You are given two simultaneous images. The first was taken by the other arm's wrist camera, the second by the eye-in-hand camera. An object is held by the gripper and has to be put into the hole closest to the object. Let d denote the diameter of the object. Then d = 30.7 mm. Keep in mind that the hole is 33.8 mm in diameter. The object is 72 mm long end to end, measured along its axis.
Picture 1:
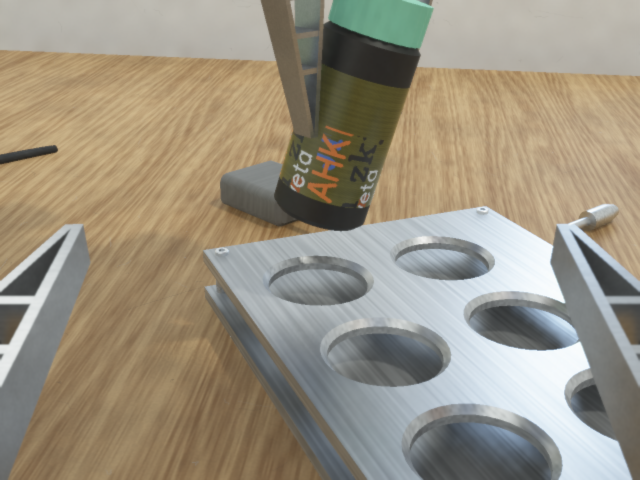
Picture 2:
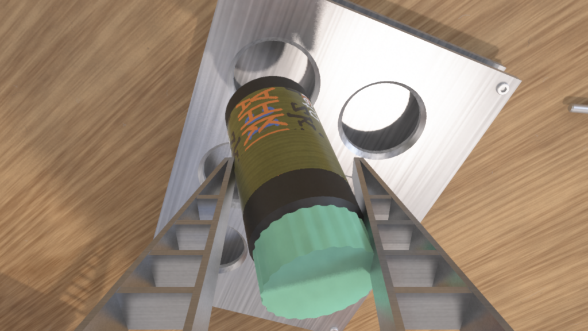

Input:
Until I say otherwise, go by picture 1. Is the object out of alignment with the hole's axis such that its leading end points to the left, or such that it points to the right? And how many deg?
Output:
16 degrees left

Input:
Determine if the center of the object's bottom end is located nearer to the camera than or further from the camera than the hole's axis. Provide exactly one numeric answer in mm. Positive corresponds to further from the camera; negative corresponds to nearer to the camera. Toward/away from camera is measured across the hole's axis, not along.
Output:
-1.1

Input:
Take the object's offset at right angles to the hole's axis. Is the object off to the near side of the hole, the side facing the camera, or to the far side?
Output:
near

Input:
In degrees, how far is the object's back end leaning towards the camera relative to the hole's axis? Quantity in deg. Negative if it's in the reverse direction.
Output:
-3
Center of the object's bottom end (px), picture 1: (317, 213)
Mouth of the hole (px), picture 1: (318, 279)
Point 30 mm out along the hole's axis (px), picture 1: (319, 196)
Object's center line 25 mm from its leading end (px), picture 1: (340, 141)
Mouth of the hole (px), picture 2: (274, 83)
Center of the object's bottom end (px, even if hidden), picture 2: (267, 111)
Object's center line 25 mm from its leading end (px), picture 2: (282, 156)
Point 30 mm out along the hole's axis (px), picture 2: (270, 117)
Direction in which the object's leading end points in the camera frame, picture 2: [-0.22, -0.66, 0.72]
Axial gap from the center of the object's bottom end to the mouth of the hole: 24.5 mm
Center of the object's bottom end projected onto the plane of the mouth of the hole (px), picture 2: (271, 84)
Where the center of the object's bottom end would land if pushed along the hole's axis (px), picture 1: (316, 280)
